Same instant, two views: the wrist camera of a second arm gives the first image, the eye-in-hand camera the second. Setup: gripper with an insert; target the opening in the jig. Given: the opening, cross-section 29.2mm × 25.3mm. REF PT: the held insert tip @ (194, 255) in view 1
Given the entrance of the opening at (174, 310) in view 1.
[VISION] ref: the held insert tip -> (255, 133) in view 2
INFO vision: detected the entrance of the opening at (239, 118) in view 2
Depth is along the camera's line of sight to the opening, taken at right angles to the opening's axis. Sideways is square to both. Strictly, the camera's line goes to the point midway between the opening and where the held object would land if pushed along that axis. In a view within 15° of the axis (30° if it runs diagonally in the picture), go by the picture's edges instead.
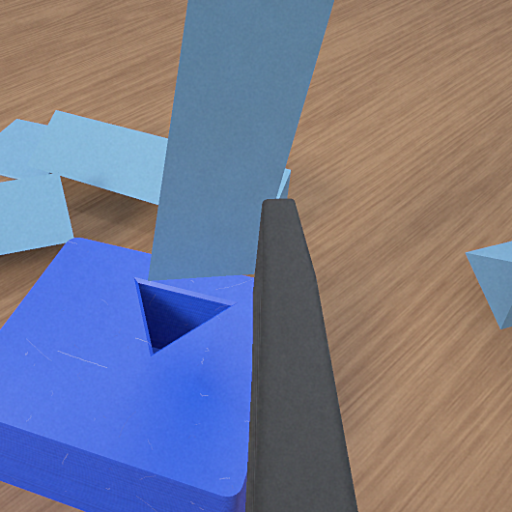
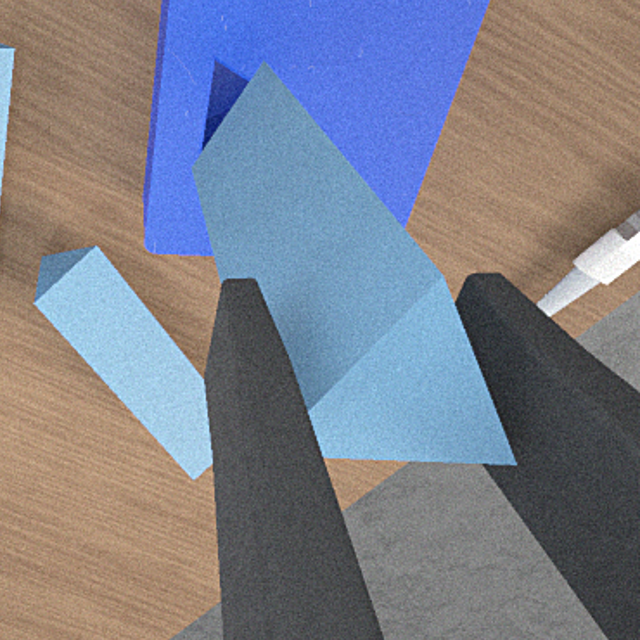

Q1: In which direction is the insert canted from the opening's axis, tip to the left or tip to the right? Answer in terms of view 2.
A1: left
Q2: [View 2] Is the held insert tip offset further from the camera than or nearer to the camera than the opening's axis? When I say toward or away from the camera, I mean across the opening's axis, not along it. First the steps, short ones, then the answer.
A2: View 2: tip at (255, 133), opening at (239, 118)
View 1: tip at (194, 255), opening at (174, 310)
Let g be the gap along the axis, d the offset away from view 2's camera, and s the offset to the right in view 2
s ≈ 2.4 mm
In view 2 it looks 4.6 mm out along the axis: 0.41 g + 0.91 d - 0.01 s = 4.6
In view 1 it looks 14.4 mm out along the axis: 0.71 g - 0.07 d - 0.7 s = 14.4
Solving: g = 22.2 mm, d = -4.9 mm
=> nearer
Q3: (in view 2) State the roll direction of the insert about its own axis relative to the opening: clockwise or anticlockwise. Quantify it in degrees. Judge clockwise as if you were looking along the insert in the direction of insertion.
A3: 28 degrees clockwise
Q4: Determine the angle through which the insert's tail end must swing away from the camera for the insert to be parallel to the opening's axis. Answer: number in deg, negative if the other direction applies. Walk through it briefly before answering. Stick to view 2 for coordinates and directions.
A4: Tip at (255, 133)
50 mm back along its center line: (299, 214)
If it were straight, that would be at (292, 247)
The difference has a component of 27.8 px nearer to the camera
At about 4.62 px/mm, that's 27.8 / 4.62 = 6.0 mm
Its tail end leans asin(6.0 / 50) = 7° that way, so its tip points further from the camera
=> 7
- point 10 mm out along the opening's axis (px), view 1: (174, 284)
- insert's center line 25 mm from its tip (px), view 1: (209, 179)
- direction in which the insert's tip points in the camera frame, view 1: [-0.10, 0.73, 0.68]
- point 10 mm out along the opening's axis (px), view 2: (244, 133)
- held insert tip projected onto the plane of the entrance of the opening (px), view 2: (243, 97)
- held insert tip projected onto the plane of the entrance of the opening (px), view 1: (192, 315)
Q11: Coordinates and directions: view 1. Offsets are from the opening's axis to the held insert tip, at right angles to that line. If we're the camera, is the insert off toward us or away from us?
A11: toward us
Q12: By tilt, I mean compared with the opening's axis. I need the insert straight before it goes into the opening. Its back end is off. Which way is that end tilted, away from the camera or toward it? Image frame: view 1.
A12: Toward the camera.
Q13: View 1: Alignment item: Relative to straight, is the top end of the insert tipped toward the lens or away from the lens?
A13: The top end is tipped 2° toward the lens.
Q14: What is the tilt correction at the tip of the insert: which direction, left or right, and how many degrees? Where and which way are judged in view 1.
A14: Right, 7°
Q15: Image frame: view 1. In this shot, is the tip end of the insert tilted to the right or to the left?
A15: It's tilted to the left.
